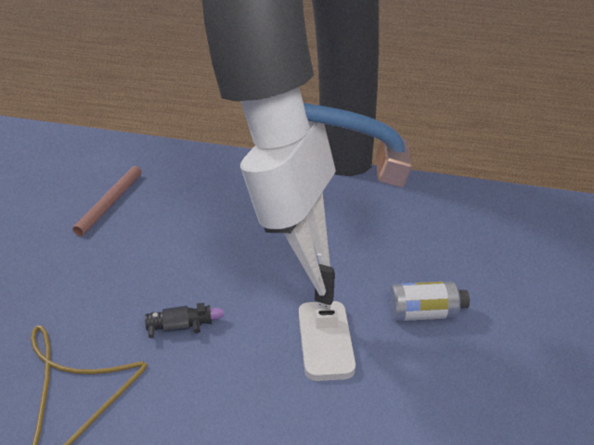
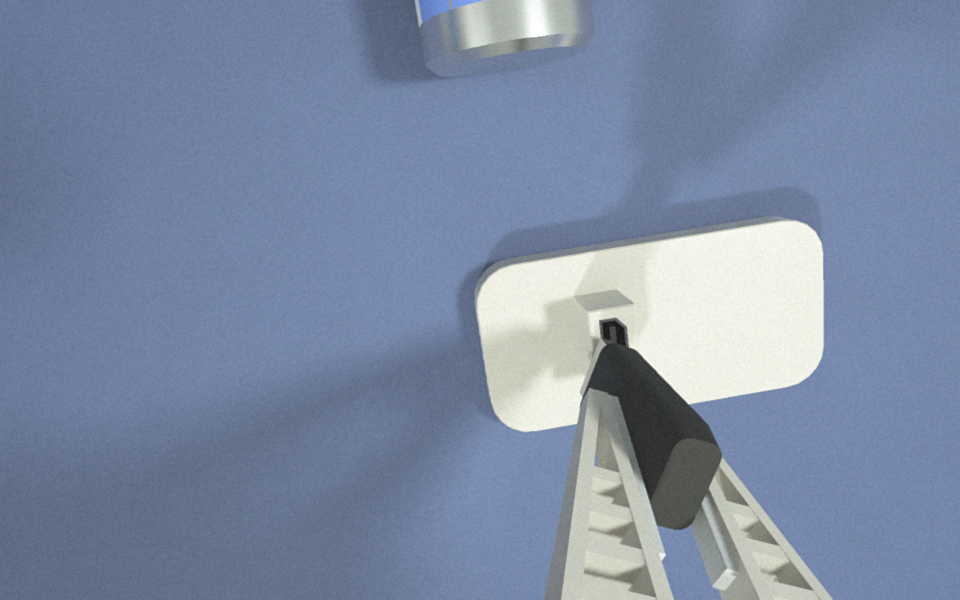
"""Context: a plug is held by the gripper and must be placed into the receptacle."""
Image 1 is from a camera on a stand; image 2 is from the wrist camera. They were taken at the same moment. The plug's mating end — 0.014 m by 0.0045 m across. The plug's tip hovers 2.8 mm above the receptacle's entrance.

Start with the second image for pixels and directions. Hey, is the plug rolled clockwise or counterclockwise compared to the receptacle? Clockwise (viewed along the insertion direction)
clockwise
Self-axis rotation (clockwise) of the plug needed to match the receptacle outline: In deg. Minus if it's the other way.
-26.7
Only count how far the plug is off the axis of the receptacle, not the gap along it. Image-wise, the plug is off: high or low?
Low
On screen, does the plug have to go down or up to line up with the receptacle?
Up
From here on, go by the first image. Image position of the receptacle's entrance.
(326, 312)
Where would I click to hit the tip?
(323, 307)
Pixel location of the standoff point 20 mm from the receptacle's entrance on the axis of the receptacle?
(327, 297)
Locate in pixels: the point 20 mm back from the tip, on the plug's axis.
(324, 292)
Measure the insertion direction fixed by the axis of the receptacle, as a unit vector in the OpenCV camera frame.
[-0.01, 0.79, 0.61]
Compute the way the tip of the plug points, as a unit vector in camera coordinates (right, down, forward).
[0.00, 0.79, 0.61]
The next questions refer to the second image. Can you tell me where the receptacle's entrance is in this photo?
(615, 350)
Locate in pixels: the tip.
(598, 367)
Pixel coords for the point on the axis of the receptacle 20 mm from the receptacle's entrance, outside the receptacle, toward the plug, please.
(644, 381)
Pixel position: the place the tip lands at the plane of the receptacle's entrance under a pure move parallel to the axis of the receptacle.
(595, 363)
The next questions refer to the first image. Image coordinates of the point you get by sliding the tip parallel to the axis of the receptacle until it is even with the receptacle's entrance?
(323, 309)
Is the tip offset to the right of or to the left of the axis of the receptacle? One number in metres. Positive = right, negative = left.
-0.003
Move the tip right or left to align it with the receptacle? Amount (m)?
0.003 m right
